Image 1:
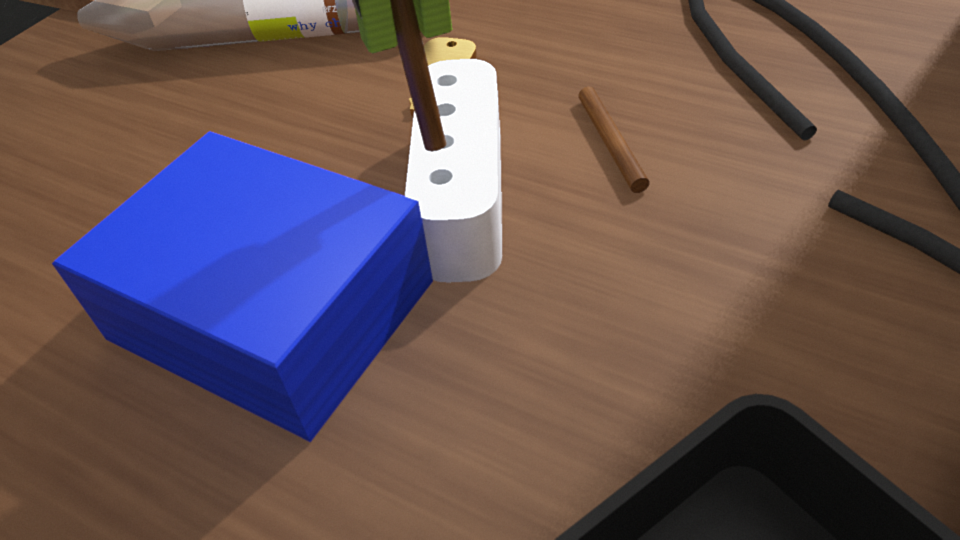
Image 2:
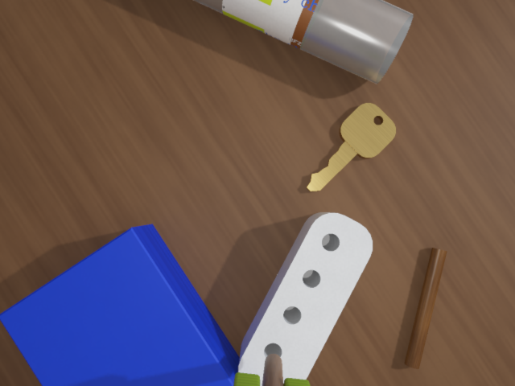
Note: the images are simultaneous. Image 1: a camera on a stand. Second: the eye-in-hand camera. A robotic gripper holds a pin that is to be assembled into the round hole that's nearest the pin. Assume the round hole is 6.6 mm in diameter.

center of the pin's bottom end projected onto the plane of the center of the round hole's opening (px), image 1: [440, 177]
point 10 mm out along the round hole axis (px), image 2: [273, 362]
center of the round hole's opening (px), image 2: [272, 352]
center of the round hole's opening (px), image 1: [440, 176]
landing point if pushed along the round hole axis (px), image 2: [272, 352]
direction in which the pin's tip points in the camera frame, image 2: [0.04, 0.16, 0.99]

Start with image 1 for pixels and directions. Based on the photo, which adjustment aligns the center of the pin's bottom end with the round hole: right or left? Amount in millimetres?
right, 0.2 mm

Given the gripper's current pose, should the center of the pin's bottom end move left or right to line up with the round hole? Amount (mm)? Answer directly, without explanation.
right, 0.2 mm
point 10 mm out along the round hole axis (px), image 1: [436, 147]
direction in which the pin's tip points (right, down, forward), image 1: [0.17, 0.73, 0.66]

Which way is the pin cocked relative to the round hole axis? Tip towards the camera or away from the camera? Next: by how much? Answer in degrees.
towards, 6°
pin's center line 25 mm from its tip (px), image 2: [272, 382]
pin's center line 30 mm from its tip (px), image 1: [408, 36]
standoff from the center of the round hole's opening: 10.7 mm

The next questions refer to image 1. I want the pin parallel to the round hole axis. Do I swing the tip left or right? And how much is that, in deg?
left, 5°

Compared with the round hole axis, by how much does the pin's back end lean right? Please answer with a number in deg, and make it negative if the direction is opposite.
-5
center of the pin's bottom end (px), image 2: [273, 362]
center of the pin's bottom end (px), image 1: [435, 145]
